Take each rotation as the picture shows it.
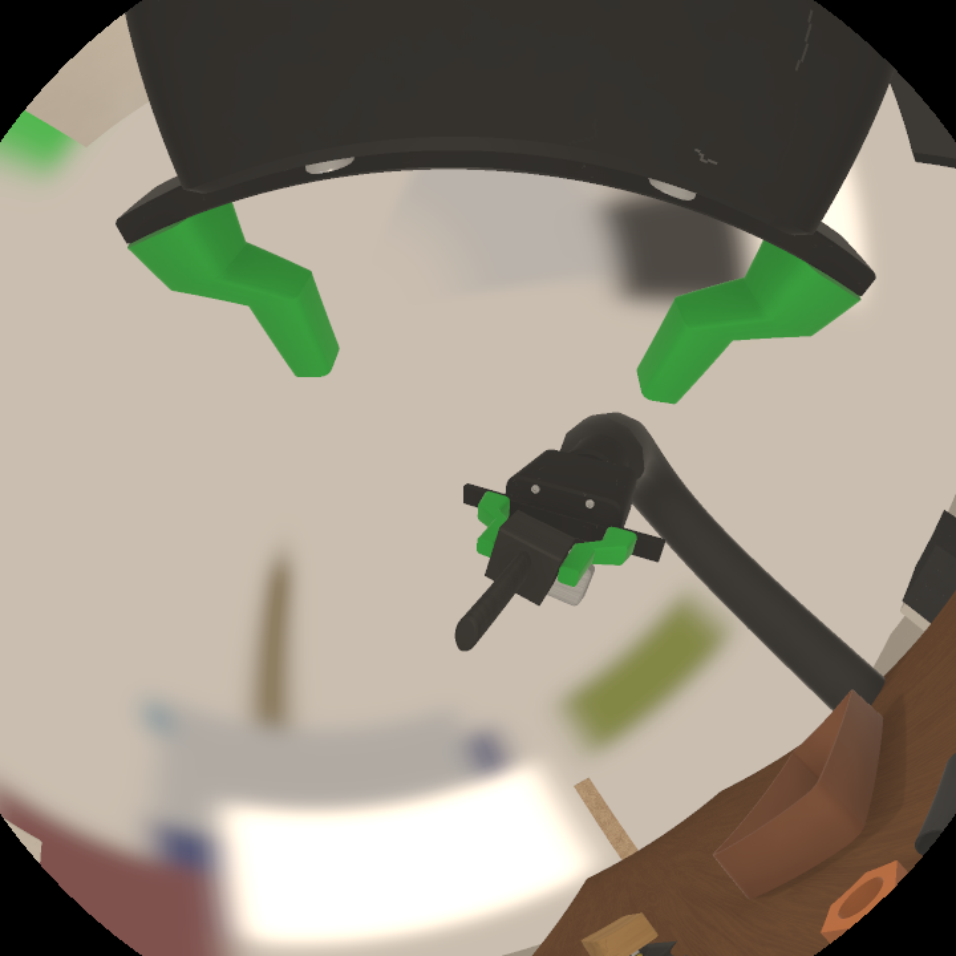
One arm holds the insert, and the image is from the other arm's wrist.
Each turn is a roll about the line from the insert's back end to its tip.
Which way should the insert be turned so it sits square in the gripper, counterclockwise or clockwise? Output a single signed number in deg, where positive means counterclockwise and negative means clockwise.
12
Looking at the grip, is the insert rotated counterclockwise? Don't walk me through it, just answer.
no
